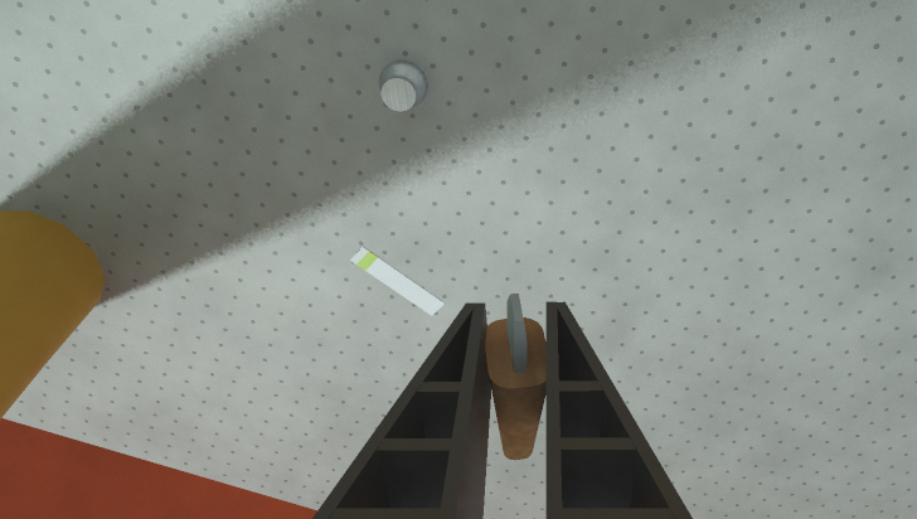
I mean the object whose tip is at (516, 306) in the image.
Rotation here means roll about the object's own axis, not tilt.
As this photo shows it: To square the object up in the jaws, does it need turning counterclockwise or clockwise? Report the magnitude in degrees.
Clockwise, 9°
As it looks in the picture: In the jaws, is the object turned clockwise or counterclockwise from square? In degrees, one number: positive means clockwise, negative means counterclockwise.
-9
